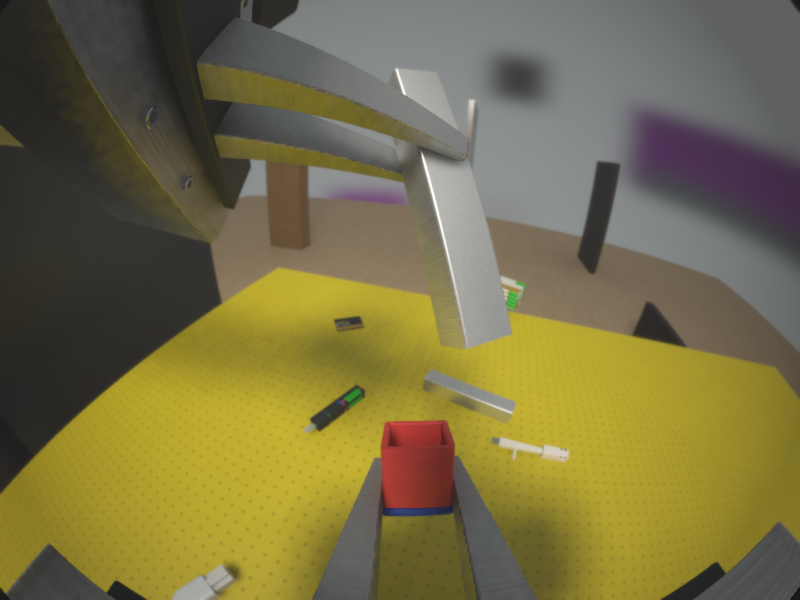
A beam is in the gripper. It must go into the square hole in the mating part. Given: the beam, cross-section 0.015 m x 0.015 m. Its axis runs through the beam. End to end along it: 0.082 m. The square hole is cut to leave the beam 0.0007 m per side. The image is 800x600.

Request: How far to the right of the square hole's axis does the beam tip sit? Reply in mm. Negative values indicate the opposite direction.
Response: 16.5
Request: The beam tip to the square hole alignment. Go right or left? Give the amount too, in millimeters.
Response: 16.5 mm left
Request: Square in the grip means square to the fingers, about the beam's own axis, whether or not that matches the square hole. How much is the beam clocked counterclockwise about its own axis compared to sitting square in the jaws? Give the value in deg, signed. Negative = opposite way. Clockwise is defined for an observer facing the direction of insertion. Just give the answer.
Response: -4
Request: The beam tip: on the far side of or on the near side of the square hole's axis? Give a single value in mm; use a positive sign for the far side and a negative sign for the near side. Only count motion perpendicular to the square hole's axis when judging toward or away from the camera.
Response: -3.0
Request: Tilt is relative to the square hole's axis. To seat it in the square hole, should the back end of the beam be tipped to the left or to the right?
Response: right
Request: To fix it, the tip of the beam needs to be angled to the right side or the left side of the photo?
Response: It needs to be angled to the left side.
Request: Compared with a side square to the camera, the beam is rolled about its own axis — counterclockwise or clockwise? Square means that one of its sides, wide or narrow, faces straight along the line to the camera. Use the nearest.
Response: counterclockwise
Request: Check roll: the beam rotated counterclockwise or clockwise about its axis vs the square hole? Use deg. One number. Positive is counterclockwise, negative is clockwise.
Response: 19
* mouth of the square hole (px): [416, 433]
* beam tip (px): [475, 340]
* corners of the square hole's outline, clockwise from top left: [390, 423], [441, 422], [447, 444], [388, 445]
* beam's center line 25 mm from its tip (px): [455, 249]
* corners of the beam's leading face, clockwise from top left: [439, 345], [482, 332], [513, 333], [465, 349]
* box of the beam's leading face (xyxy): [439, 332, 513, 349]
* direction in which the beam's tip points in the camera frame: [0.21, 0.98, -0.02]
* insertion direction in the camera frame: [0.02, 1.00, -0.01]
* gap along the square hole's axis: 28.8 mm
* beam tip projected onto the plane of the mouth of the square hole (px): [472, 437]
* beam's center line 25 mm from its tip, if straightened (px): [473, 247]
